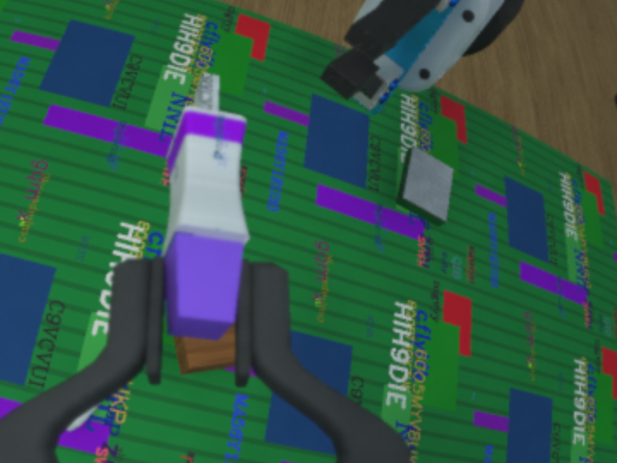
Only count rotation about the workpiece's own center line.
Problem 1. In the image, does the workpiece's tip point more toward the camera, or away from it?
away

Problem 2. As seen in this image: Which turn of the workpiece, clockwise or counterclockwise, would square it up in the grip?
counterclockwise
